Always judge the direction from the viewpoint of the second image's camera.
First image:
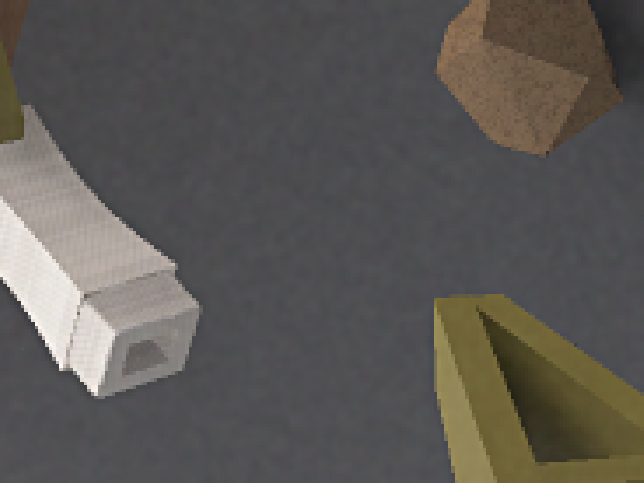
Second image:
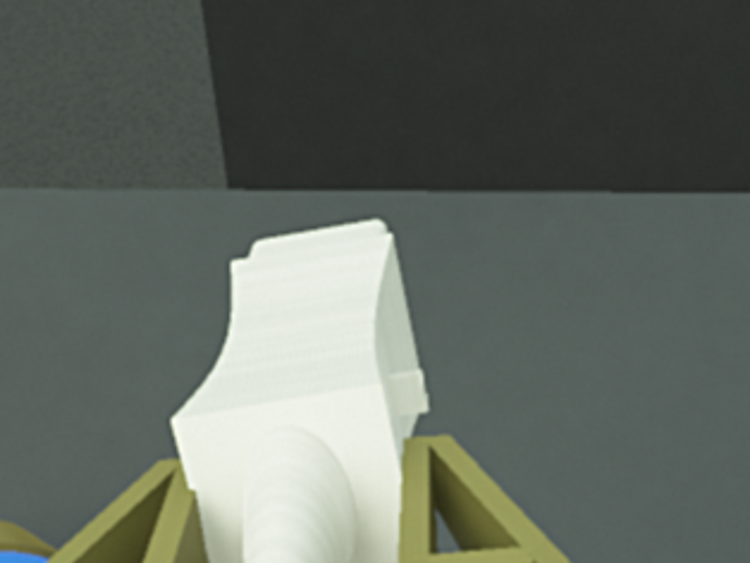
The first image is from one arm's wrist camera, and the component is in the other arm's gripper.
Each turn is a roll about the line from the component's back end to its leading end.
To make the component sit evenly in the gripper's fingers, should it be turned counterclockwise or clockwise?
Clockwise
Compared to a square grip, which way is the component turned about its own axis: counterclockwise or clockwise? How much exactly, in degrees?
Counterclockwise, 5°
